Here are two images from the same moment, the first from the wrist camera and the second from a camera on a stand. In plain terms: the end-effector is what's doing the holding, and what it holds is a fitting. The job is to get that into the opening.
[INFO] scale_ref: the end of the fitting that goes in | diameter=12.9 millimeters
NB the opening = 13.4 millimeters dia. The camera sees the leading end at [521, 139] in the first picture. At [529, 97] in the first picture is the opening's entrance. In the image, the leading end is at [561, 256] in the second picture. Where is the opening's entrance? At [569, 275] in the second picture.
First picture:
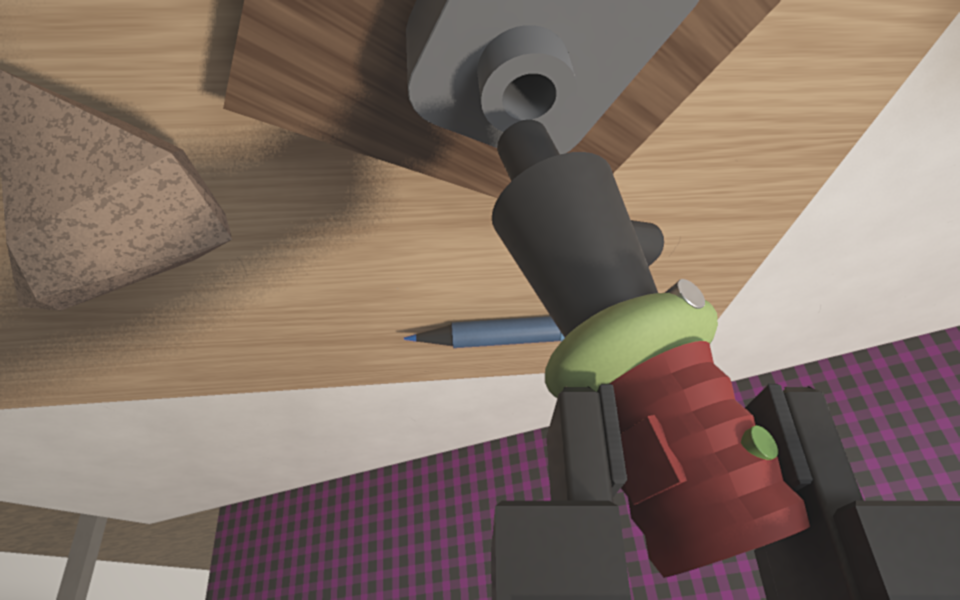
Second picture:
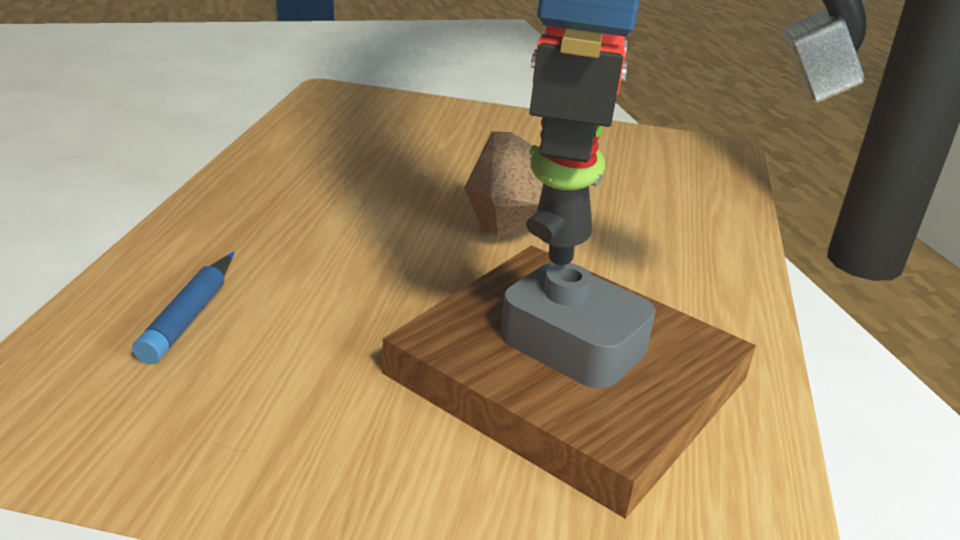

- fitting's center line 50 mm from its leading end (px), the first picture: [607, 310]
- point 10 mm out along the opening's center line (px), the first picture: [535, 124]
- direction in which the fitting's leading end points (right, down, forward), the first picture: [-0.31, -0.82, 0.47]
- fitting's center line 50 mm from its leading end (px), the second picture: [566, 180]
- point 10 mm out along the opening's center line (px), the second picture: [571, 258]
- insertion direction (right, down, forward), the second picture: [-0.07, 0.84, 0.53]
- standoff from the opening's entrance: 8.4 mm
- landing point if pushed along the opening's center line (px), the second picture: [559, 270]
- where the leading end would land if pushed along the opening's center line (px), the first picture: [516, 117]
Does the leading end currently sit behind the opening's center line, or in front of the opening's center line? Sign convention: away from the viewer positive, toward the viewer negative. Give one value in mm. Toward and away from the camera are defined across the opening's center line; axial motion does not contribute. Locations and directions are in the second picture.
2.8
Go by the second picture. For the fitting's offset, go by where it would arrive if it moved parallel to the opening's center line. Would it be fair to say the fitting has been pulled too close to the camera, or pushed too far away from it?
pushed
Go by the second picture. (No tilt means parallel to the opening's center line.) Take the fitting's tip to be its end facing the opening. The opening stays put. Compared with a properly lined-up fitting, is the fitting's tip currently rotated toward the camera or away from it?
The tip is rotated 13° away from the camera.
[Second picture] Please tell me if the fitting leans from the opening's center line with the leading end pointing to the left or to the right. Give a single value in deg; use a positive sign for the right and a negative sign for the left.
3
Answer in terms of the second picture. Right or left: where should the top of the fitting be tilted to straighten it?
right
